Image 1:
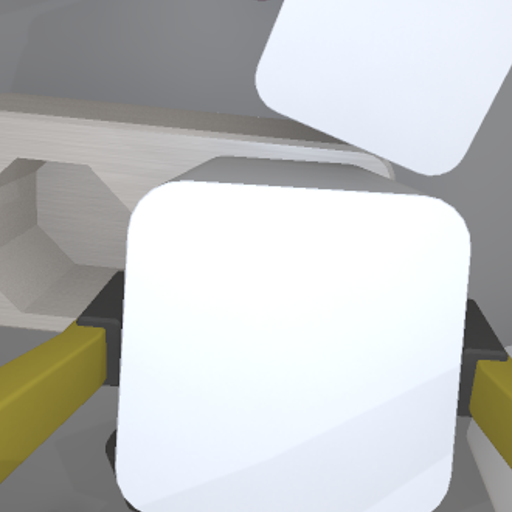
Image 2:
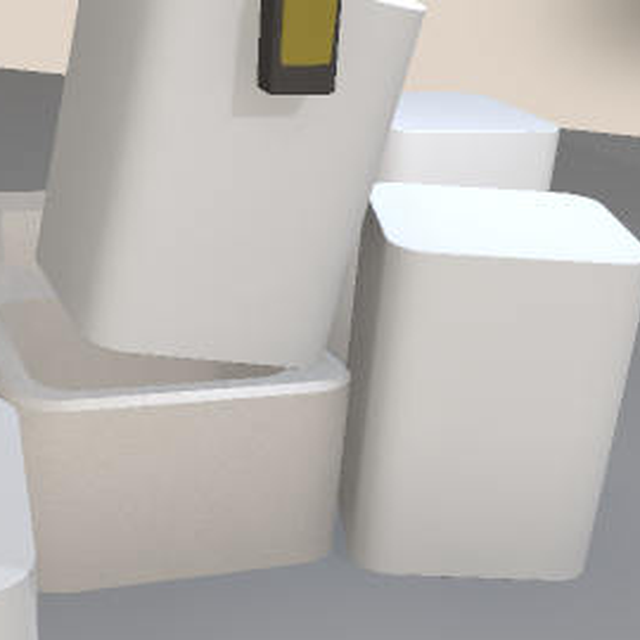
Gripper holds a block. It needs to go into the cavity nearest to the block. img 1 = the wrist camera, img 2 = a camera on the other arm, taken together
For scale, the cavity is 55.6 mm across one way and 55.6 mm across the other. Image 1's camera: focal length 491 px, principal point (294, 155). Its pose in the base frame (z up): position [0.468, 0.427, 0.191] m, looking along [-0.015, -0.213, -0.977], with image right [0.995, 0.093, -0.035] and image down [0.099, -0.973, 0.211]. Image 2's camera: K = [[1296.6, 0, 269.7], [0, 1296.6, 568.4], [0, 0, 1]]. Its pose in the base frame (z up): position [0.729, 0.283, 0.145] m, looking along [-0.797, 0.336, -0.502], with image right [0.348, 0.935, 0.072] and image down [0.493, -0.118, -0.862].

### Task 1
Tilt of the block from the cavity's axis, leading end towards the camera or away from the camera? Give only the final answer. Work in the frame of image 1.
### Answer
away
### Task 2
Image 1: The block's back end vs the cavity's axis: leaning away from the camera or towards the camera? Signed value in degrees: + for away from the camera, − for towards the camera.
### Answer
-10
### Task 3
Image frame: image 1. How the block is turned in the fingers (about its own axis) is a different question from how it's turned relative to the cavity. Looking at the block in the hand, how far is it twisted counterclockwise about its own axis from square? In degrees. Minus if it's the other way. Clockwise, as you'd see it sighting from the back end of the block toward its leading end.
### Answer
0
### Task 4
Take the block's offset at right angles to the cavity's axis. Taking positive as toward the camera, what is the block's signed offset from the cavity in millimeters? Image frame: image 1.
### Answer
+8.5 mm
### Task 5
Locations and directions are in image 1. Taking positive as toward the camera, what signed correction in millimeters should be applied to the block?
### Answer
-8.5 mm
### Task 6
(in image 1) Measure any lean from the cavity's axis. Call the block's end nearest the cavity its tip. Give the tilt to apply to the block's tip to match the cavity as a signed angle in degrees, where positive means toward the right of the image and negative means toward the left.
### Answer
+4°
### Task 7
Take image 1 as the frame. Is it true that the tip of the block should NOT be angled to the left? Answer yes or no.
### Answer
yes
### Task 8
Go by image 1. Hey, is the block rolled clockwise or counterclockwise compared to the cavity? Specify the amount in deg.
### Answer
counterclockwise, 1°
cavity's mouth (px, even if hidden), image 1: (279, 264)
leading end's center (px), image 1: (281, 247)
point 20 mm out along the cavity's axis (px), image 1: (275, 294)
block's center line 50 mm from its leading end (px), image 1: (288, 305)
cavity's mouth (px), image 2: (137, 336)
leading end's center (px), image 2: (175, 307)
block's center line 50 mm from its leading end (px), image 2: (229, 77)
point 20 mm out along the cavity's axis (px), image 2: (139, 247)
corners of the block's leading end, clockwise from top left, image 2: (27, 247), (245, 273), (333, 372), (87, 350)
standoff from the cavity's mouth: 6.2 mm
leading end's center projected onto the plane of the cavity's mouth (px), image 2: (174, 334)
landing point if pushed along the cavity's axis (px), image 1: (282, 240)
